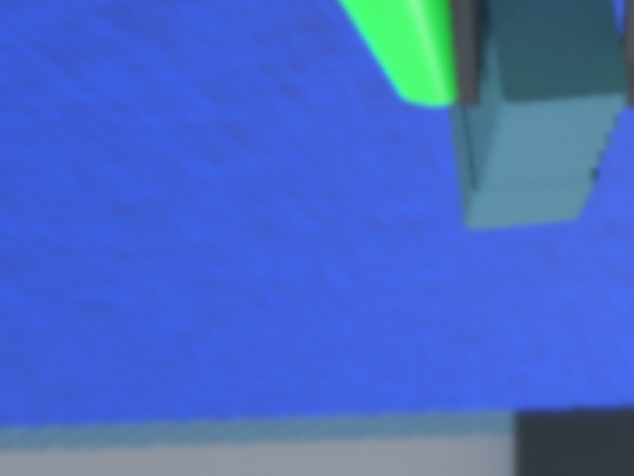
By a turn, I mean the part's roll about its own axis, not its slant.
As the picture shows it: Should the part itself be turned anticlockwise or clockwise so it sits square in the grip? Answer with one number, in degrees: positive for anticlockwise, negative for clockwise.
-8

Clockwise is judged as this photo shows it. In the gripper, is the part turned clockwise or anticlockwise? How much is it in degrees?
8° anticlockwise

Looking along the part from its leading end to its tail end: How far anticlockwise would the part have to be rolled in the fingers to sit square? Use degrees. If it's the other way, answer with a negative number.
8
